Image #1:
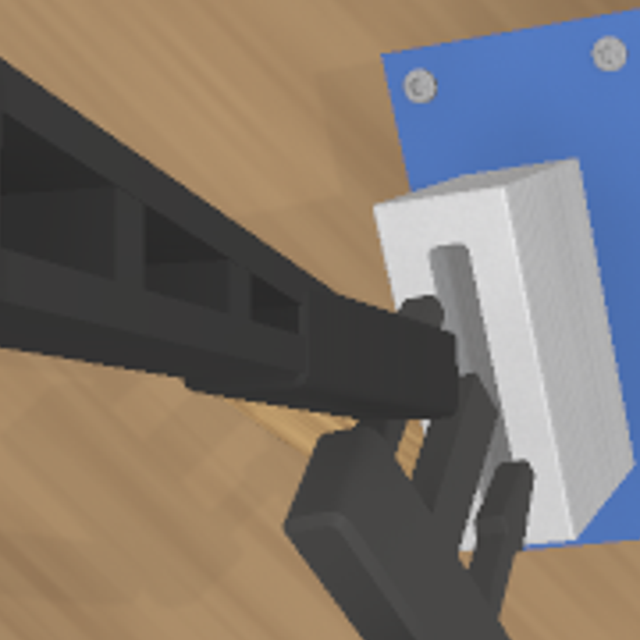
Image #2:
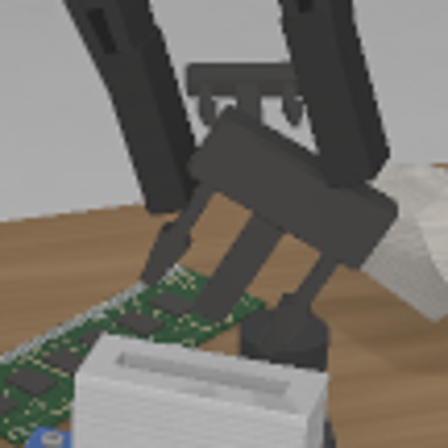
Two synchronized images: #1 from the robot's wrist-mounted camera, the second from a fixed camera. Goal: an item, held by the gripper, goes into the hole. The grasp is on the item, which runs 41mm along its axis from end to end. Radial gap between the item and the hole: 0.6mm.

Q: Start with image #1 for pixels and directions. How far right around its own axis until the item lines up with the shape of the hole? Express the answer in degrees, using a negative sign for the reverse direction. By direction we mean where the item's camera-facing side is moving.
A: 5
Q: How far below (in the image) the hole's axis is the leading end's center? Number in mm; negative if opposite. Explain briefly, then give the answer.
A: Leading end at [472, 393], hole at [475, 378]
Gap along the axis ≈ 11.5 mm
Pushed straight in, it lands at [501, 371]
Its miss has a component of 7.8 px up in the image
Scale that way ≈ 7.37 px/mm
Offset = 7.8 / 7.37 = 1.1 mm
So: -1.1
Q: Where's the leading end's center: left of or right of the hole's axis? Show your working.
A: Leading end at [472, 393], hole at [475, 378]
Gap along the axis ≈ 11.5 mm
Pushed straight in, it lands at [501, 371]
Its miss has a component of 26.9 px right
Scale that way ≈ 7.24 px/mm
Offset = 26.9 / 7.24 = 3.7 mm
So: Right
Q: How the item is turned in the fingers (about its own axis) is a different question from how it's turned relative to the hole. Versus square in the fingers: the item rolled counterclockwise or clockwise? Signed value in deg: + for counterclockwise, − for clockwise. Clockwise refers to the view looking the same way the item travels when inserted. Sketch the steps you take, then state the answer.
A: Across its leading end, its midline runs from [456, 396] to [488, 390]
Square in the fingers, that would run from [454, 393] to [489, 392]
So it's rolled about 12° counterclockwise
So: 12
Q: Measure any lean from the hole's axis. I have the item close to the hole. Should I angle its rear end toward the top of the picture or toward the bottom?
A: Top
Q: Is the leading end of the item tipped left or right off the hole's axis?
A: Left
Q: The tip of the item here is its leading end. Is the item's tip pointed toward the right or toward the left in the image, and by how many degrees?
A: Toward the left, 4°
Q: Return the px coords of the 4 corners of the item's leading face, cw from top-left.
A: [400, 300], [434, 293], [536, 477], [505, 482]
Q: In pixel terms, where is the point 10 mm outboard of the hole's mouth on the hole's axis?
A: [448, 397]
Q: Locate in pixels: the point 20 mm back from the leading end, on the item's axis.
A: [436, 507]
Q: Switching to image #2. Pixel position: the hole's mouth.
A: [201, 373]
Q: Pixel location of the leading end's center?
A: [207, 313]
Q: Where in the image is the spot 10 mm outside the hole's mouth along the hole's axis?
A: [203, 330]
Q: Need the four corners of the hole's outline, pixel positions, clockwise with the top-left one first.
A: [121, 351], [291, 382], [283, 396], [113, 364]
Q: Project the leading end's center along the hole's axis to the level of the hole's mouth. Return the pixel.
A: [204, 363]
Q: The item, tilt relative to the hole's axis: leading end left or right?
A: Left
